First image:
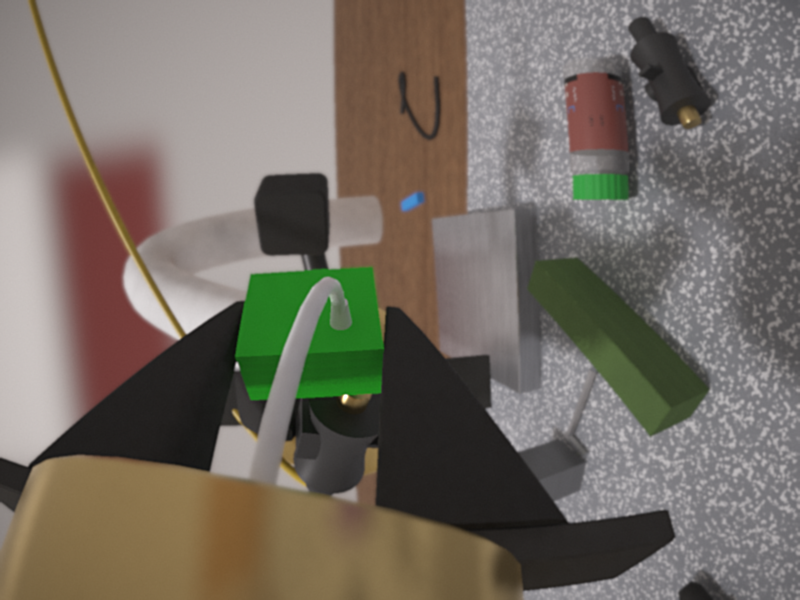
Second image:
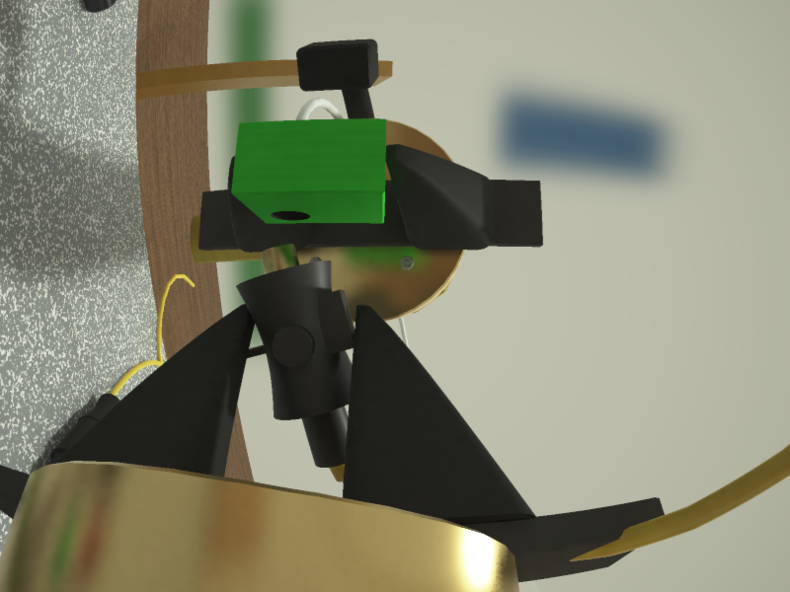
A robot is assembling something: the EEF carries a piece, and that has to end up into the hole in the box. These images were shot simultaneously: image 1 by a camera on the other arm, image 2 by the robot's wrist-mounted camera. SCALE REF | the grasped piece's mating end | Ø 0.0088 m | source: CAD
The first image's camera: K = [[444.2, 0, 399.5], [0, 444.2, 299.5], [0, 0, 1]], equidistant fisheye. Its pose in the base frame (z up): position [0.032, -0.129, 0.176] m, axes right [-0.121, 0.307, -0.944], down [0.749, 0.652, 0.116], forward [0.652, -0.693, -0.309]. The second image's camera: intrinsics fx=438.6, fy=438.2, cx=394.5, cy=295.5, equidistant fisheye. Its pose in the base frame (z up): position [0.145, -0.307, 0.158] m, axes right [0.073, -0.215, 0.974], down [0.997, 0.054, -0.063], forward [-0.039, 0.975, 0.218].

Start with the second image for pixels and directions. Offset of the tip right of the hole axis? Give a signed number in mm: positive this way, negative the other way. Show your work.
Tip at [277, 248], hole at [290, 215]
Gap along the axis ≈ 8.3 mm
Pushed straight in, it lands at [278, 216]
Its miss has a component of 11.5 px left
Scale that way ≈ 3.98 px/mm
Offset = 11.5 / 3.98 = 2.9 mm
Final answer: -2.9
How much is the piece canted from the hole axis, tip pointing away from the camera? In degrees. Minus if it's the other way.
0
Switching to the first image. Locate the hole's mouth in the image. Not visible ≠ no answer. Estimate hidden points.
[344, 368]
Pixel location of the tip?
[357, 386]
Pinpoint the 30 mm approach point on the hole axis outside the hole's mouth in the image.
[350, 428]
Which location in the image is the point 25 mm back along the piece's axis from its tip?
[338, 438]
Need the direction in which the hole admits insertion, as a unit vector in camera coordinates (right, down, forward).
[0.04, -0.74, -0.68]
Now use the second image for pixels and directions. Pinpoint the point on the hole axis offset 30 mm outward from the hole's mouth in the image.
[286, 337]
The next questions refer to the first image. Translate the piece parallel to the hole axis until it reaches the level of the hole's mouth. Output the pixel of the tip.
[356, 367]
